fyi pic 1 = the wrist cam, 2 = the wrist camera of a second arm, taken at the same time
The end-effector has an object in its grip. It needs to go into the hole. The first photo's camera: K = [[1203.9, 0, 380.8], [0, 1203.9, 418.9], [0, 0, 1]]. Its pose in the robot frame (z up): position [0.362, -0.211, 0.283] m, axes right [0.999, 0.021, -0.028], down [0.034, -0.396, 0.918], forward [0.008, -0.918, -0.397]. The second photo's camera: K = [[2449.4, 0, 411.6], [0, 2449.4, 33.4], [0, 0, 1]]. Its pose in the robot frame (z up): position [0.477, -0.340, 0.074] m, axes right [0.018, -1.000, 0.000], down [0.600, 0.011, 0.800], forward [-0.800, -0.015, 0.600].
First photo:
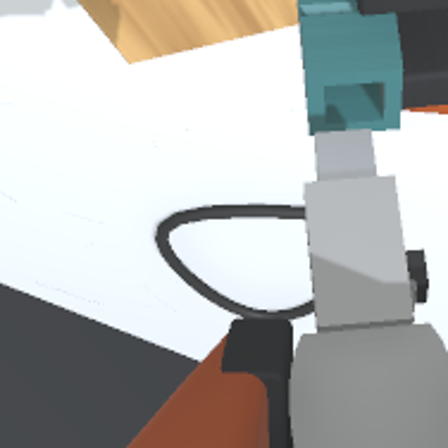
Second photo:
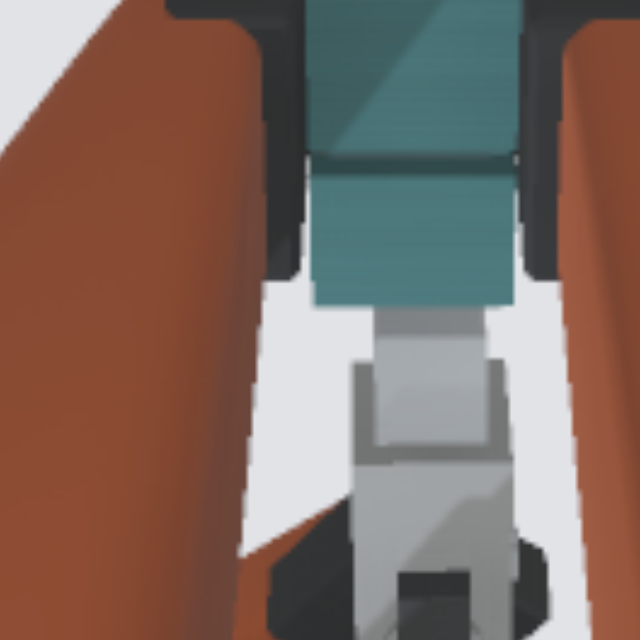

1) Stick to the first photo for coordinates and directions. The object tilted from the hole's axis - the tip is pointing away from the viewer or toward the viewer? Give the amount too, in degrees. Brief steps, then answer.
Tip at [342, 146]
30 mm back along its center line: [366, 350]
If it were straight, that would be at [364, 349]
The difference has a component of 1.2 px away from the viewer
At about 3.67 px/mm, that's 1.2 / 3.67 = 0.3 mm
Its rear end leans asin(0.3 / 30) = 1° that way, so its tip points toward the viewer
Answer: Toward, 1°

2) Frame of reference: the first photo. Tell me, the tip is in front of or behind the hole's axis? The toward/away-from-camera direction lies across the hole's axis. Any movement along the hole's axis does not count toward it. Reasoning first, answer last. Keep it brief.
The first photo: tip at [342, 146], hole at [354, 103]
The second photo: tip at [429, 305], hole at [411, 250]
Let g be the gap along the axis, d the offset away from the first photo's camera, and s the offset to the right in the first photo
s ≈ -2.2 mm
In the first photo it looks 5.3 mm out along the axis: 0.79 g + 0.62 d + 0.01 s = 5.3
In the second photo it looks 1.2 mm across the axis (right is positive): 1.0 d - 0.05 s = 1.2
Solving: g = 5.9 mm, d = 1.1 mm
Answer: Behind
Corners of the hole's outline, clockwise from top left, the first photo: [324, 86], [385, 81], [383, 120], [325, 124]
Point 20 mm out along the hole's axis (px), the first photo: [369, 231]
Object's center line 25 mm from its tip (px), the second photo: [431, 591]
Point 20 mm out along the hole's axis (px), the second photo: [410, 490]
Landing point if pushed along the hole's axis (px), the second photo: [429, 231]
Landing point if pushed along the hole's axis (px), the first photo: [338, 110]

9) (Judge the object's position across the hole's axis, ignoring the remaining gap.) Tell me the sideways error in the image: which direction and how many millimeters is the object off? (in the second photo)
Right, 1.2 mm

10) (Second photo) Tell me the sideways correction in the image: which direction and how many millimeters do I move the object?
Left, 1.2 mm

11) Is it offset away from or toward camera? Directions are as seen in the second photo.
Away

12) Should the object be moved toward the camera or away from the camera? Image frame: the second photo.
toward the camera
